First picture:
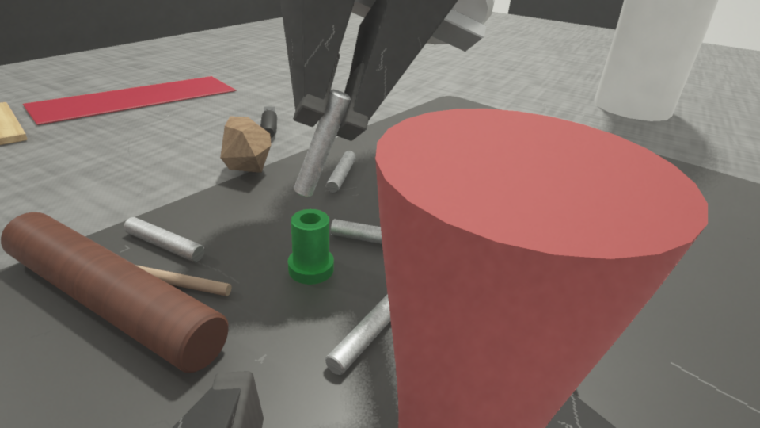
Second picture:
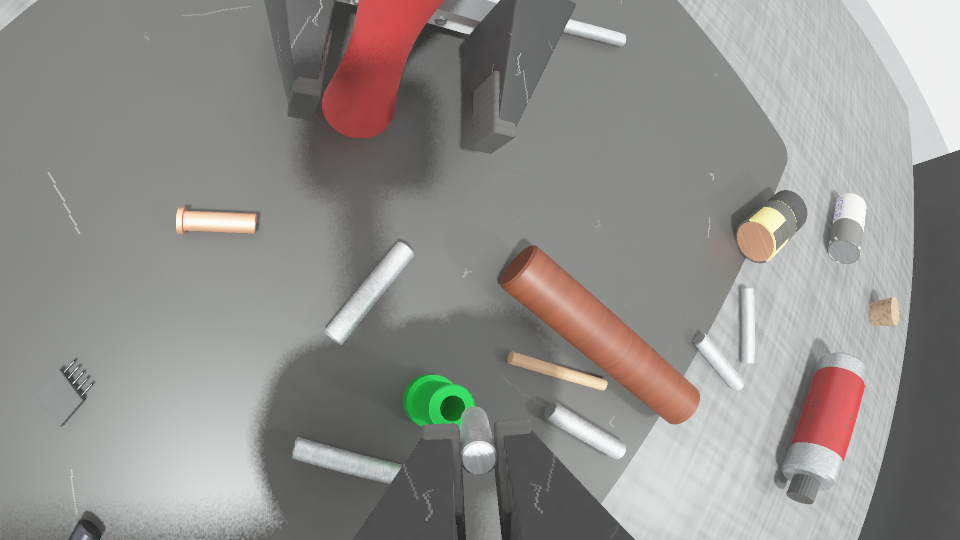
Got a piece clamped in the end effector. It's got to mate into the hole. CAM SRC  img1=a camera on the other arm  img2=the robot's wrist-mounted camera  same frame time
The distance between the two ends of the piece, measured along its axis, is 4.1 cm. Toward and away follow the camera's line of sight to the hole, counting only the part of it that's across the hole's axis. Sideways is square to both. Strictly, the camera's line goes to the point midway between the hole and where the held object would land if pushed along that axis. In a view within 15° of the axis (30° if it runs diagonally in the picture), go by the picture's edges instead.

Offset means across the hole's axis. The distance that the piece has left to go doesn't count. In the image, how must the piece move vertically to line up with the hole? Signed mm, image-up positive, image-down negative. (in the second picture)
+1.0 mm

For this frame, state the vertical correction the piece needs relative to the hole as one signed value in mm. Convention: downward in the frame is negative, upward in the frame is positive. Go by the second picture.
+1.0 mm

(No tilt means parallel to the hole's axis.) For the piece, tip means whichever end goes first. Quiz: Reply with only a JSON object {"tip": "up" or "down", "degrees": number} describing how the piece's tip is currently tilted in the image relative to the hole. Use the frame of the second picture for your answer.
{"tip": "up", "degrees": 11}

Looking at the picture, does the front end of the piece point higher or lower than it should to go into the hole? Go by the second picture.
higher

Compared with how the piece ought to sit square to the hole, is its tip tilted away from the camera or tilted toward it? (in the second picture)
Away from the camera

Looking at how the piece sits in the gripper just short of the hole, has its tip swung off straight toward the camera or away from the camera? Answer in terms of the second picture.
Its tip has swung 18° away from the camera.

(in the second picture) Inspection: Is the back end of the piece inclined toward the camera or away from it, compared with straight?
The back end is inclined 18° toward the camera.

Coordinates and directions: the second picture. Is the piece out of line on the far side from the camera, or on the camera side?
On the far side from the camera, 3.2 mm.

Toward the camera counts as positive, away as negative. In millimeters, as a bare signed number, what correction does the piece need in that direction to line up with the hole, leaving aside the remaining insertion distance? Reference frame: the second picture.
3.2

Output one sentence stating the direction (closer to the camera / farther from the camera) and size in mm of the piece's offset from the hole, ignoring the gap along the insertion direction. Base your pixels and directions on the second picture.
The piece is 3.2 mm farther from the camera.
